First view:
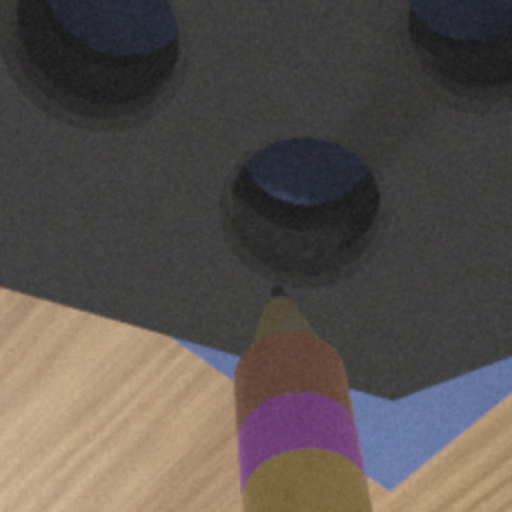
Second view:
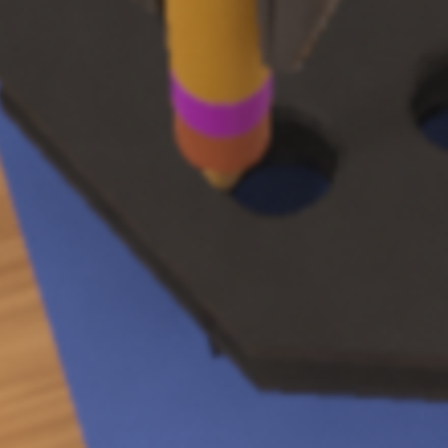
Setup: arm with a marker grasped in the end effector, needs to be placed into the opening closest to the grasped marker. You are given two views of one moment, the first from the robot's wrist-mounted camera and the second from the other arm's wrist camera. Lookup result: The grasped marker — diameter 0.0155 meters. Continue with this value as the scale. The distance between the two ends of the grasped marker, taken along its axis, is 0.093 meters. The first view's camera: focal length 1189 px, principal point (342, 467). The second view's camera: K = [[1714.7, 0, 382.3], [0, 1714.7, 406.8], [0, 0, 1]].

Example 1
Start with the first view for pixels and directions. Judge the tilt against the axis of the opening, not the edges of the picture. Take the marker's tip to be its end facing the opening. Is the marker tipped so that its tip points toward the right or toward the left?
Its tip points toward the left.
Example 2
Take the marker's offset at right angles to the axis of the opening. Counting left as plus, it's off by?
3.7 mm
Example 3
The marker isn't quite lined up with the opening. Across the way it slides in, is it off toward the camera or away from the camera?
away
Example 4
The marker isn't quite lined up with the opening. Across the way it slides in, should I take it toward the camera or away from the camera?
toward
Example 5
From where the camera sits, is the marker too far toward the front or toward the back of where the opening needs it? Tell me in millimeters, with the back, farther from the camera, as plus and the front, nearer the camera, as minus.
+11.7 mm
